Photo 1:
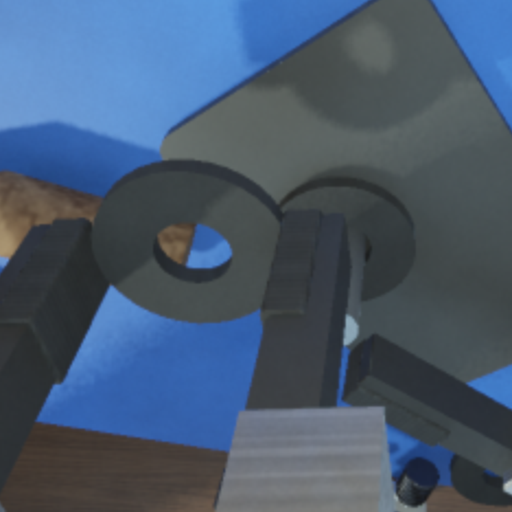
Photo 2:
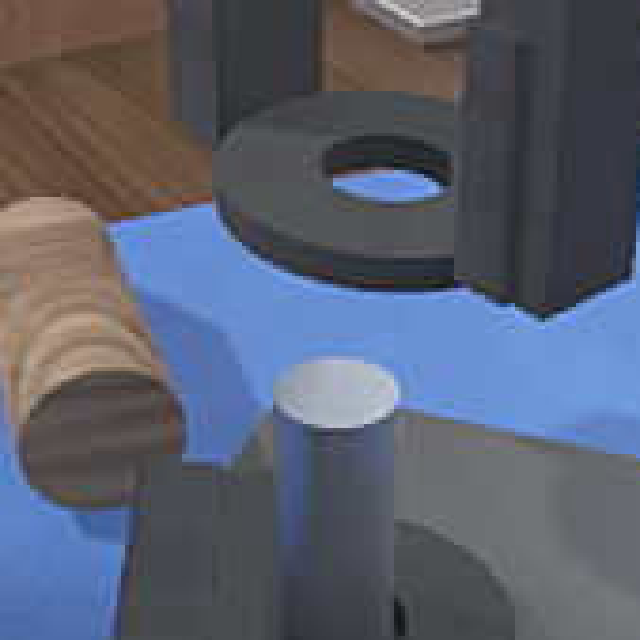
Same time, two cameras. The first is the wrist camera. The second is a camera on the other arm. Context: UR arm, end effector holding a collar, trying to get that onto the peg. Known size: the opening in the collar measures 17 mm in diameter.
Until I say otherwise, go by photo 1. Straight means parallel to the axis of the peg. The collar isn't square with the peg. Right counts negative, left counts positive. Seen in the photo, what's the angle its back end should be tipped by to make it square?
3°
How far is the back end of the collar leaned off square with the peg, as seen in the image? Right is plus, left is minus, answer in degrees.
3°
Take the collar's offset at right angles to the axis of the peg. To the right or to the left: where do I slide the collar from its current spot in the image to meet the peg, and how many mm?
To the right, 35.7 mm
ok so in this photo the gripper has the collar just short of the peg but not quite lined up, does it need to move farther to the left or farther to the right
farther to the right
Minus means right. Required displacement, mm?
-35.7 mm
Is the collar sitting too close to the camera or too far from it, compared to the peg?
Too close
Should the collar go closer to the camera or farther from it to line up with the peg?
Farther
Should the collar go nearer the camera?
No
